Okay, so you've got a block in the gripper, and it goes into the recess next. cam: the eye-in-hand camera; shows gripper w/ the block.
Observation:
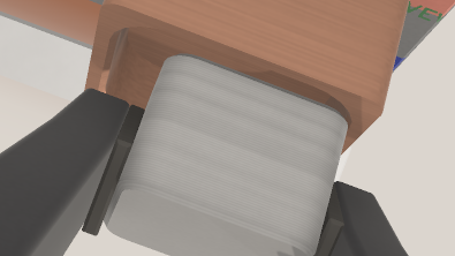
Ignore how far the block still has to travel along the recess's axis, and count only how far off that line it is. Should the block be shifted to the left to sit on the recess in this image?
Yes
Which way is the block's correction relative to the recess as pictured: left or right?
Left
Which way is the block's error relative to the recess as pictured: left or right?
Right
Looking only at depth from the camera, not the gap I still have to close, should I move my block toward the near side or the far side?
Toward the far side.
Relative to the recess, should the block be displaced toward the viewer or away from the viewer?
Away from the viewer
